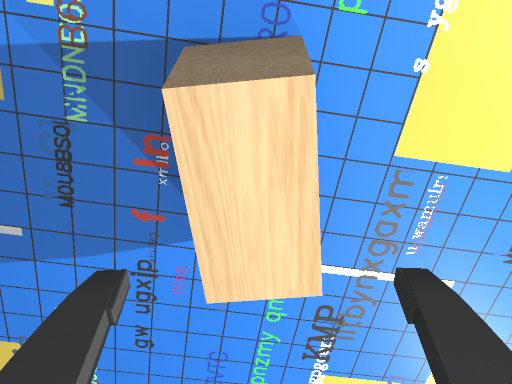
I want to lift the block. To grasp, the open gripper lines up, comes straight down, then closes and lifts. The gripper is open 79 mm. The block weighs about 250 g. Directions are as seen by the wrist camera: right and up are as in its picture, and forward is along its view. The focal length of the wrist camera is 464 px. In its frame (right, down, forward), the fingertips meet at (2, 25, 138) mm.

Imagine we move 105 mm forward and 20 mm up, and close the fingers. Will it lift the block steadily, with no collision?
Yes.

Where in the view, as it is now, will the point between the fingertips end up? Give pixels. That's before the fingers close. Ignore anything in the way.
(258, 201)

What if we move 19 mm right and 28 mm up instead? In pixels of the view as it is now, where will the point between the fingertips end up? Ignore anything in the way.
(324, 182)

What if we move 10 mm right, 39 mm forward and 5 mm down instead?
(287, 269)

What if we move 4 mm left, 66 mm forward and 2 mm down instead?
(249, 252)

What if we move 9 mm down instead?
(261, 307)
